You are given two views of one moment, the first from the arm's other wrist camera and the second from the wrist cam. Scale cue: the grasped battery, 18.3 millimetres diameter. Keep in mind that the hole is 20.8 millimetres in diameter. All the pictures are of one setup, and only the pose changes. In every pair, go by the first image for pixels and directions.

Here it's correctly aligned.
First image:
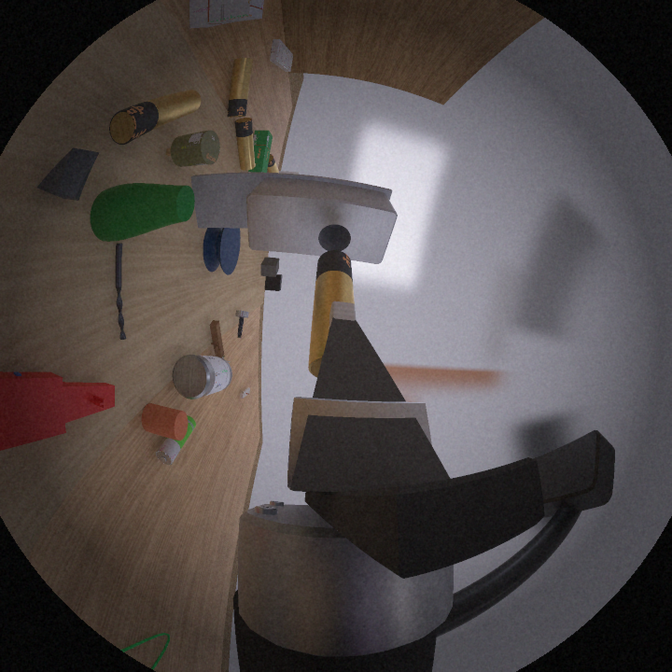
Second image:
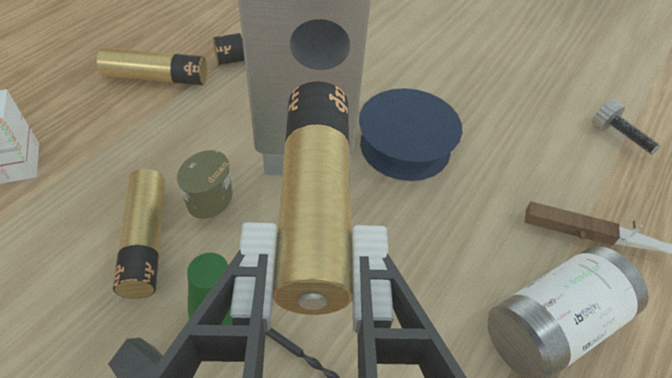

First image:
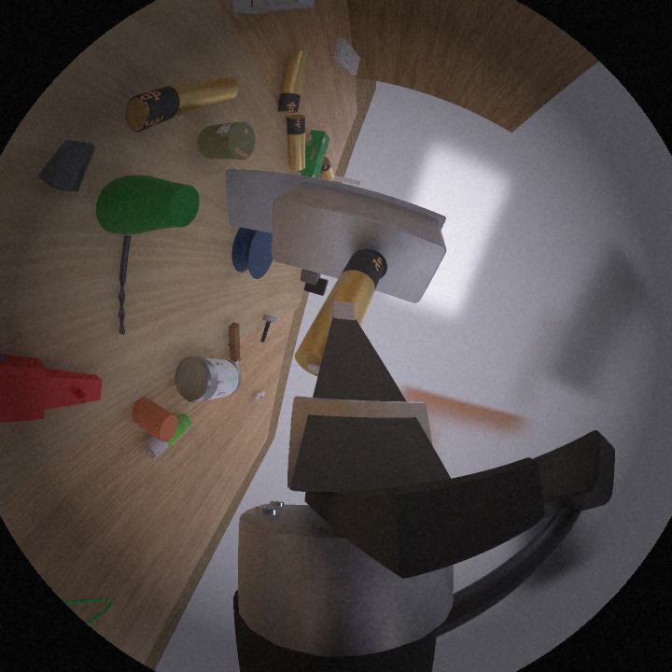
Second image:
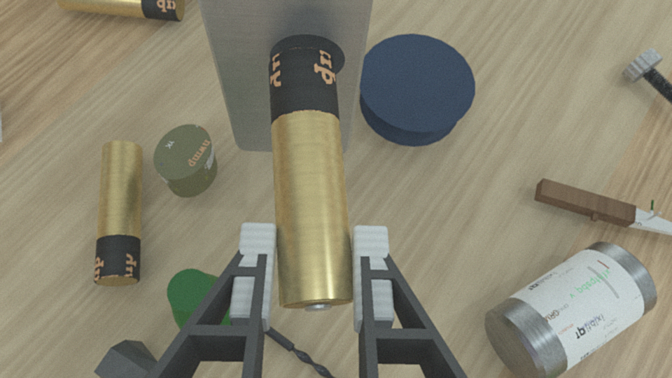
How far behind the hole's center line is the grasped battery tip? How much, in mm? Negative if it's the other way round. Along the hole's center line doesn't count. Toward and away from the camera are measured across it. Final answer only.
-1.6

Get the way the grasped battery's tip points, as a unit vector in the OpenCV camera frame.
[0.36, -0.76, 0.54]

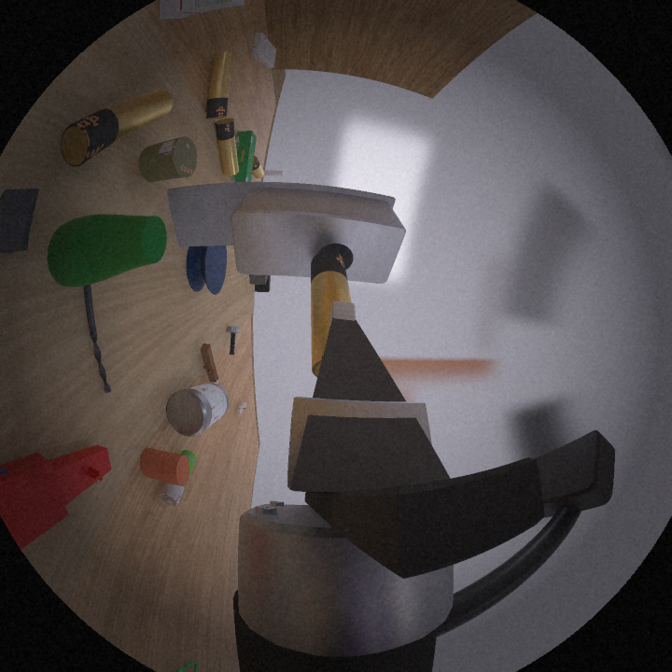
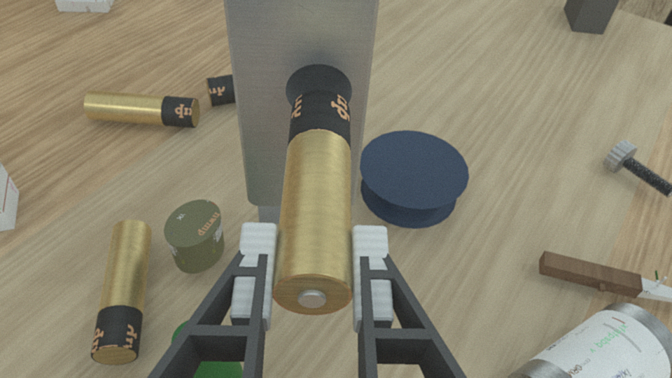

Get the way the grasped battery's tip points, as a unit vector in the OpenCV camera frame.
[-0.08, -0.78, 0.62]

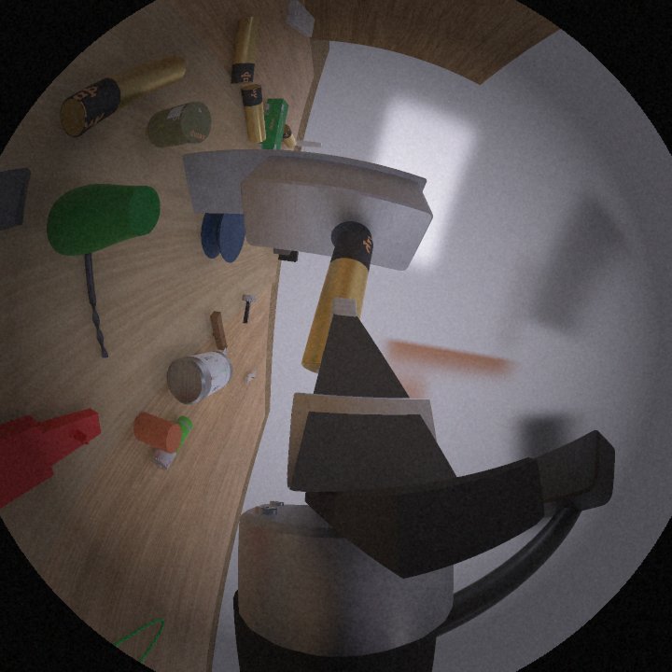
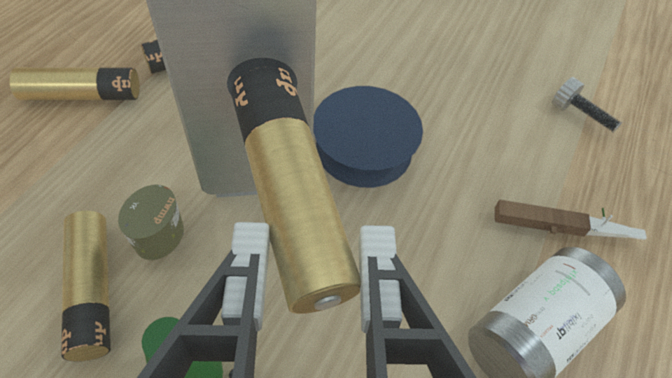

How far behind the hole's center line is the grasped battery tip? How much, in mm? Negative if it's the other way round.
0.2

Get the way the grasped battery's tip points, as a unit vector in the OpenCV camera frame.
[0.21, -0.91, 0.36]
